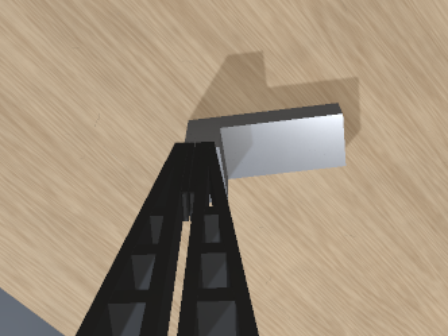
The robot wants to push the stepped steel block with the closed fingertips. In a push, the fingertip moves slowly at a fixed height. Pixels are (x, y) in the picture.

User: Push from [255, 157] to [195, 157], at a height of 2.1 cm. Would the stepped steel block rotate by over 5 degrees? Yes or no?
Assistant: No
